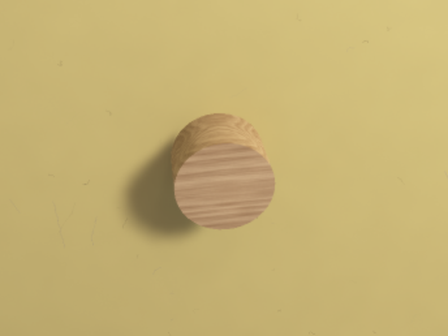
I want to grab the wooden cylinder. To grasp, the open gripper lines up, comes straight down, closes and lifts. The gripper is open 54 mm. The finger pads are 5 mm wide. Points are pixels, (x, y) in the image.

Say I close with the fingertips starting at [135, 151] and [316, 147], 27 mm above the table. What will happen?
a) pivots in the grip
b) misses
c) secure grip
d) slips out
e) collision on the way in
b
